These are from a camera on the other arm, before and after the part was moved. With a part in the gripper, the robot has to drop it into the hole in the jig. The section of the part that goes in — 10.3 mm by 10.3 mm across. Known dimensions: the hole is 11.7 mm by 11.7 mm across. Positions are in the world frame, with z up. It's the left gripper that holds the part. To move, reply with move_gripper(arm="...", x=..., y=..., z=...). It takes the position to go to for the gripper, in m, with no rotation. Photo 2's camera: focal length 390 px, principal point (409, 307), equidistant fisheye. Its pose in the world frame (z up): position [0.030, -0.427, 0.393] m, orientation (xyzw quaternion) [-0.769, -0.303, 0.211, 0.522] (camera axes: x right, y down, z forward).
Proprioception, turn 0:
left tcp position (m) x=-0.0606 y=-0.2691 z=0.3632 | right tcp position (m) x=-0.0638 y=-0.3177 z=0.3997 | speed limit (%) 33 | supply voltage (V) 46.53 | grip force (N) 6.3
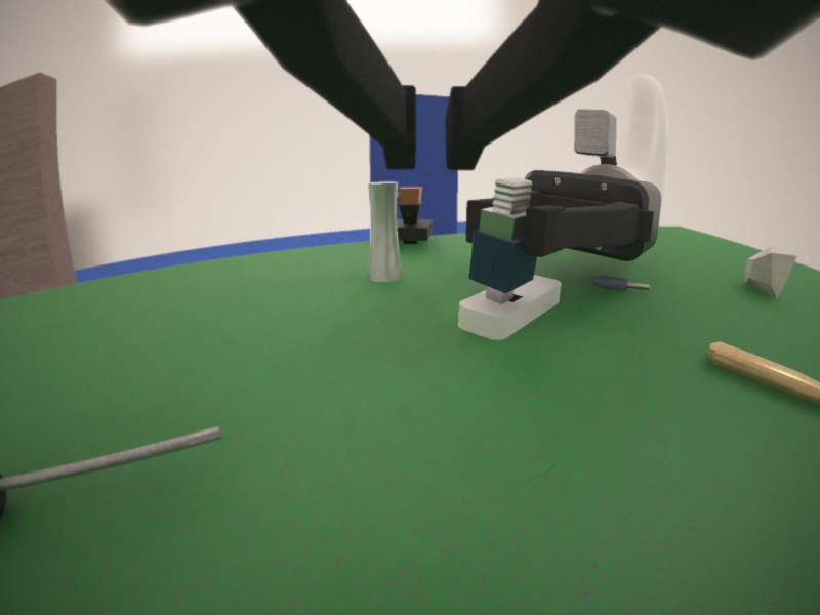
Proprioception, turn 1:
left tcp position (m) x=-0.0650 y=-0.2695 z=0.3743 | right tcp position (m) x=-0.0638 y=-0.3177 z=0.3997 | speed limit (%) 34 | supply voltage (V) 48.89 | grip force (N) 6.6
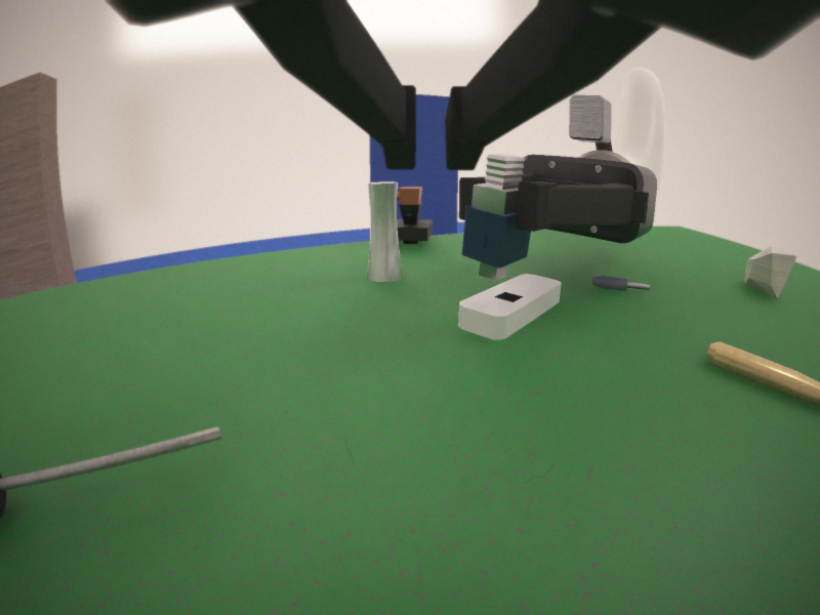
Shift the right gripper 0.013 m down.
move_gripper(arm="right", x=-0.0638, y=-0.3177, z=0.3867)
